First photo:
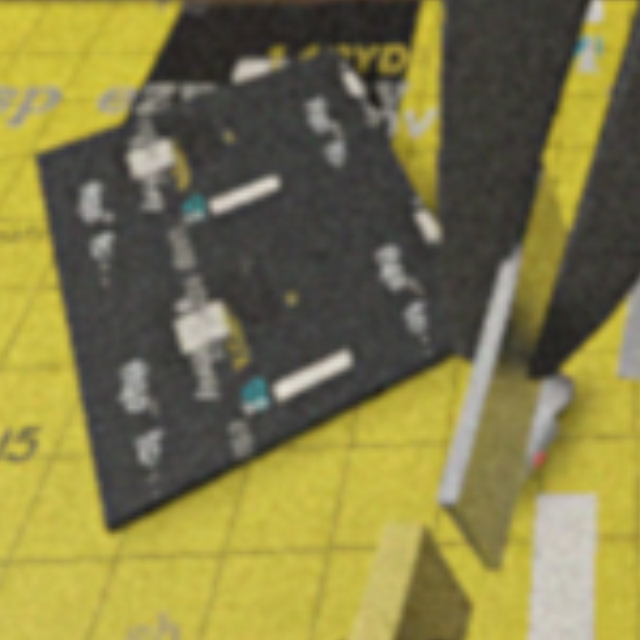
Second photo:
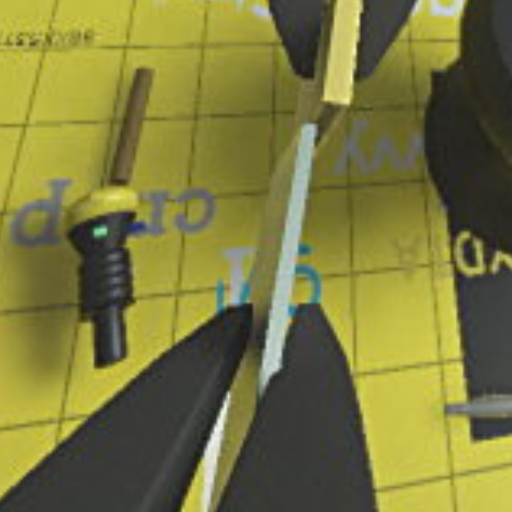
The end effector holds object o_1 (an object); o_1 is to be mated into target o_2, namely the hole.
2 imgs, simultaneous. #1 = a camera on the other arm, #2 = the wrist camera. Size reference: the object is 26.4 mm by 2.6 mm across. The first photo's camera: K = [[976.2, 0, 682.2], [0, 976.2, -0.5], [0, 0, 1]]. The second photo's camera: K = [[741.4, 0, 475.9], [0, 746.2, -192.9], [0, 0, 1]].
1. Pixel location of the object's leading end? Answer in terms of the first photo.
x=470, y=539
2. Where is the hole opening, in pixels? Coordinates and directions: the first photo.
x=433, y=566
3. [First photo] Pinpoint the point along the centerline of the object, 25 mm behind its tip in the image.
x=512, y=371
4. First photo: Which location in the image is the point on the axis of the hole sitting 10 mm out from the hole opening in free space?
x=452, y=492
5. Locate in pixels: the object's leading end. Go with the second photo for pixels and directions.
x=292, y=150
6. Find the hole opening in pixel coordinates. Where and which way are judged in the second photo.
x=317, y=131
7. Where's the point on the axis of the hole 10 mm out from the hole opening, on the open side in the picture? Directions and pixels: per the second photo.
x=310, y=185
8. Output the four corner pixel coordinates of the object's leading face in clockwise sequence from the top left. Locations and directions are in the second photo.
x=303, y=122, x=316, y=124, x=284, y=176, x=271, y=174
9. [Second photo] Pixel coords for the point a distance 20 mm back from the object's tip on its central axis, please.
x=272, y=267
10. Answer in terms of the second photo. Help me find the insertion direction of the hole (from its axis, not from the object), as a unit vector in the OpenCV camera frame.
[-0.01, -0.71, 0.70]
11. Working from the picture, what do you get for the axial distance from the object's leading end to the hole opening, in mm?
4
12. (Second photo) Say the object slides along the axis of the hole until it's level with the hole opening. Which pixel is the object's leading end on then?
x=296, y=129
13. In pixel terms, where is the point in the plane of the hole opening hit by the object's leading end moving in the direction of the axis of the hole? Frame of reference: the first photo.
x=463, y=570
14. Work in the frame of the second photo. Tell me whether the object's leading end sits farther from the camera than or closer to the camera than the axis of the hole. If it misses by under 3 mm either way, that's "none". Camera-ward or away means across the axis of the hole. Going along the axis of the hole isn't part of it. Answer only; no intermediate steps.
none
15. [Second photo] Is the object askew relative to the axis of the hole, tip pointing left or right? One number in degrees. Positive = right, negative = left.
1
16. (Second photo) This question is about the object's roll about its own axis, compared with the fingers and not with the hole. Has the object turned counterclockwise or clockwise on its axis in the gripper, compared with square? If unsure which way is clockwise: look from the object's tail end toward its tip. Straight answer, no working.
Clockwise
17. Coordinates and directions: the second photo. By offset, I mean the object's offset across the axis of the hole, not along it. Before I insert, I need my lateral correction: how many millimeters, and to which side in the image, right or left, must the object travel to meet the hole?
4 mm, right
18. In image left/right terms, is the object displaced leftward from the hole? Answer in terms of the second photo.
Yes
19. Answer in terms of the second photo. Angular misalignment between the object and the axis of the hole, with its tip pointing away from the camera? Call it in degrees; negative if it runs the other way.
2
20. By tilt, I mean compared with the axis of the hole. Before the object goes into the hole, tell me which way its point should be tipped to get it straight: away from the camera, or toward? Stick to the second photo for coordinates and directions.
Toward
